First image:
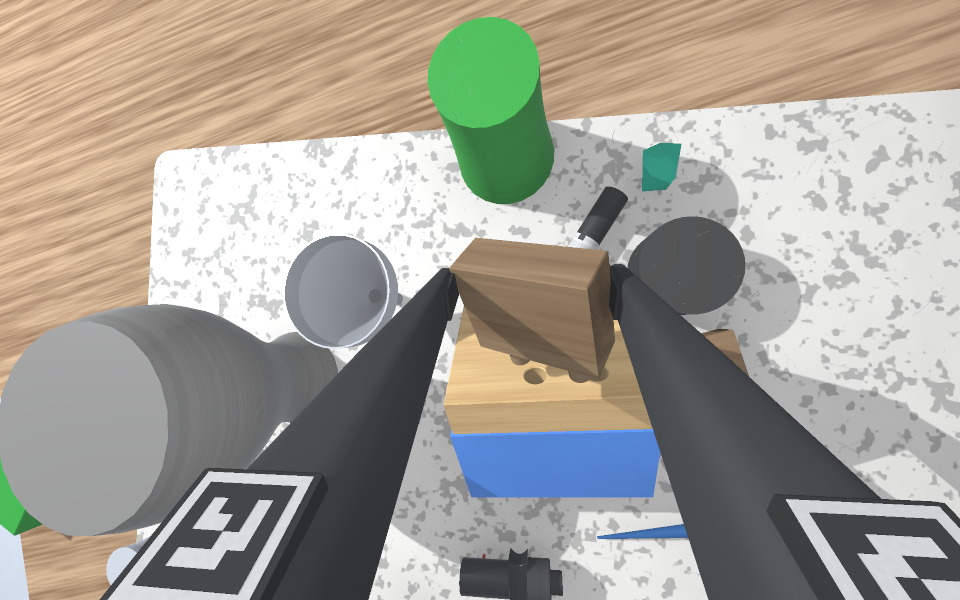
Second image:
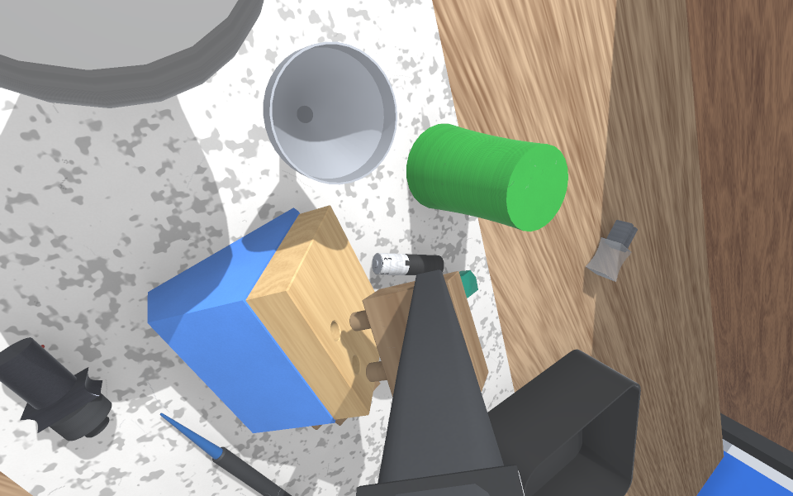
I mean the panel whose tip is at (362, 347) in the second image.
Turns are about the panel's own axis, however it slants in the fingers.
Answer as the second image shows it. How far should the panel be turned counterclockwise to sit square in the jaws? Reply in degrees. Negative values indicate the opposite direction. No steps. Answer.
26
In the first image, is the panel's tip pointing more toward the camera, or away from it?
away
